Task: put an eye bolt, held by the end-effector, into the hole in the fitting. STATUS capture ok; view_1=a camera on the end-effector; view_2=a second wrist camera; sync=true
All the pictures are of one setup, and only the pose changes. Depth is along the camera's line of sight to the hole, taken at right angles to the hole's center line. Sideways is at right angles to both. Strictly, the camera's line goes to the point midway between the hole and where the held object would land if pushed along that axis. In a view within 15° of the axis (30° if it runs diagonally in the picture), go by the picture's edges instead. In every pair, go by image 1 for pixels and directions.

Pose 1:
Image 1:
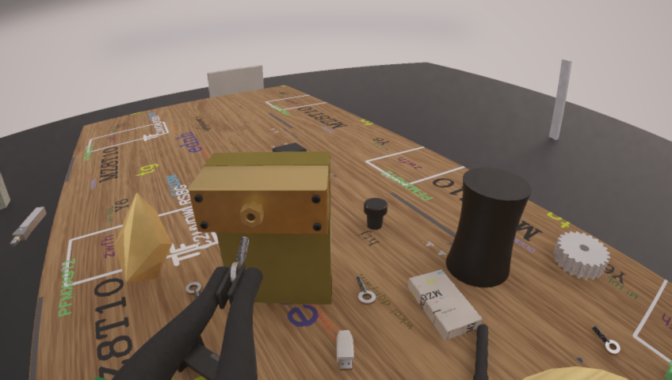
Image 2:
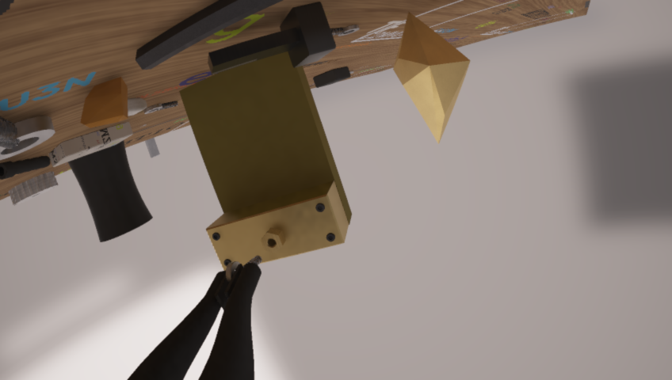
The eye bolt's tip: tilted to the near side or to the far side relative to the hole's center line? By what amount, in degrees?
near side, 6 degrees
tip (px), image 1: (244, 239)

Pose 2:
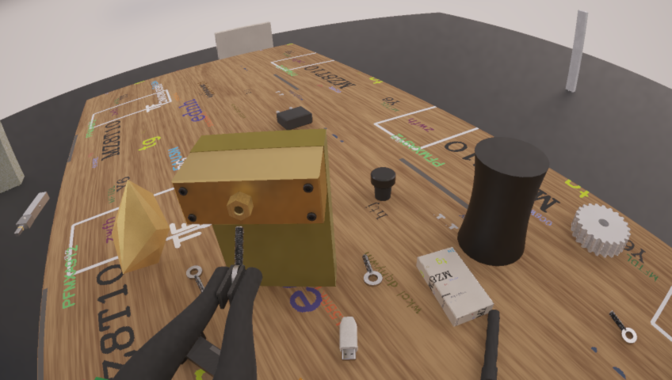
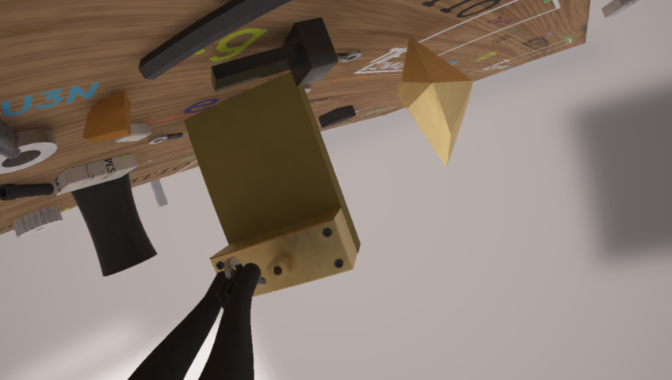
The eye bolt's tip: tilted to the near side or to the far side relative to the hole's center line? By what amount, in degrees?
near side, 29 degrees
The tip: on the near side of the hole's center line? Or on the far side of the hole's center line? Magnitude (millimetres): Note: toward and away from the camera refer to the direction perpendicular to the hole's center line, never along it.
near side, 1.9 mm
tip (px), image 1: (239, 227)

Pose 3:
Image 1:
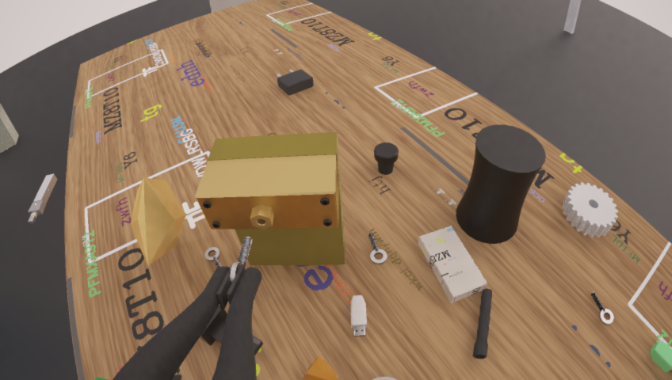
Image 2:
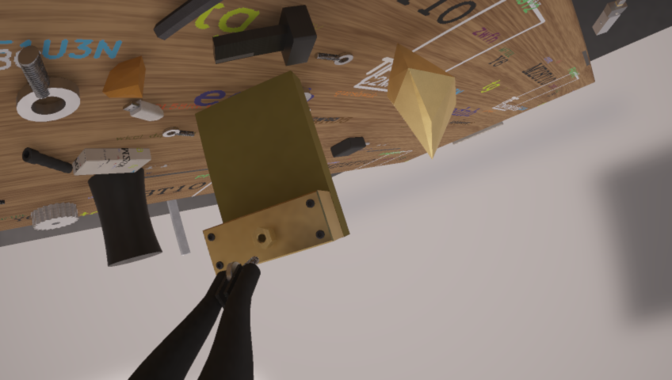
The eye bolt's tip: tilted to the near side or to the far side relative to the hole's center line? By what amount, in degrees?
far side, 9 degrees
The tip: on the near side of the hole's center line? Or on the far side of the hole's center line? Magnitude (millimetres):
near side, 8.5 mm
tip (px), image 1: (248, 239)

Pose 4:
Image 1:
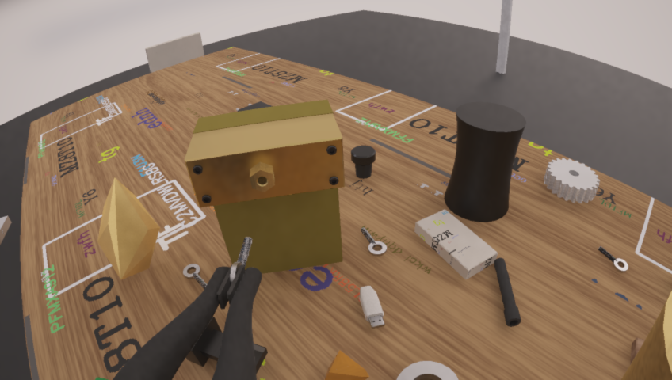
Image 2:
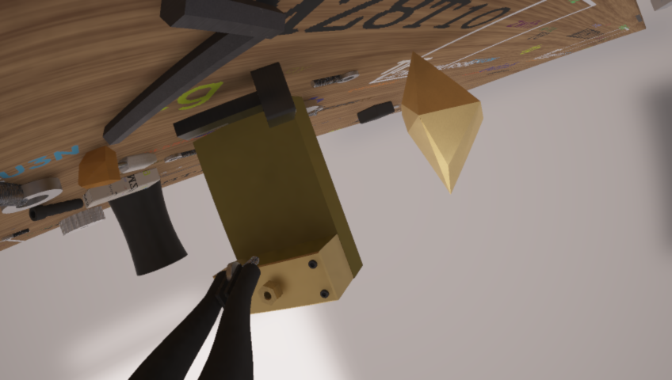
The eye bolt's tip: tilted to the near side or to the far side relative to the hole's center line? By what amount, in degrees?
near side, 3 degrees
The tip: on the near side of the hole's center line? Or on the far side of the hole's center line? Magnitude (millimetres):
far side, 24.8 mm
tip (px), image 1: (248, 239)
